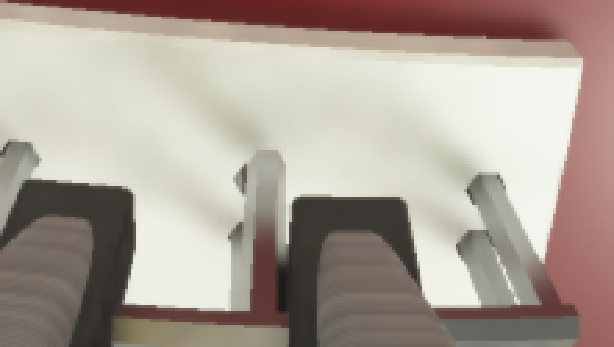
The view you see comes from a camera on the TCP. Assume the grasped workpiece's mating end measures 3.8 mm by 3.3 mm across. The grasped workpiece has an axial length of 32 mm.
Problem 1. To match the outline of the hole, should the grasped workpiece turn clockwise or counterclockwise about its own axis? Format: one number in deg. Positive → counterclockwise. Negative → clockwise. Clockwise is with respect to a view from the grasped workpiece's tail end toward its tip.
-3

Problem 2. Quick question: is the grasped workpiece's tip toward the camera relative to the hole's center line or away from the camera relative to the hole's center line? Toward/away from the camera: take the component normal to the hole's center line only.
toward

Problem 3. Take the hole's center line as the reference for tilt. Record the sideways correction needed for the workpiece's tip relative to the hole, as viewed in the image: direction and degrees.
Left, 2°

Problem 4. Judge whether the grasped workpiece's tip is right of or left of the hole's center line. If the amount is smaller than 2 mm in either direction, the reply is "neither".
neither

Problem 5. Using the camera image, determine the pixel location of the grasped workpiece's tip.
[267, 163]

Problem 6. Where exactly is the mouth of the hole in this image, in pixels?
[254, 180]

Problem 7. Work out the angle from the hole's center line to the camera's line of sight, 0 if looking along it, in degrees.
27

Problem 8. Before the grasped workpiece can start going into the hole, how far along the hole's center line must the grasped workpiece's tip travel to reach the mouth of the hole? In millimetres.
2.5 mm

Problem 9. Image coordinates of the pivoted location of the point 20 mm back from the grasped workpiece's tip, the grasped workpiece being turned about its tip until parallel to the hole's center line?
[272, 271]

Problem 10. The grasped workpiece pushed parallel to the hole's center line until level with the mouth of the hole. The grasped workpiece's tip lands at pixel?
[266, 153]

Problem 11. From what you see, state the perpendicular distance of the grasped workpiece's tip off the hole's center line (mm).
3.4
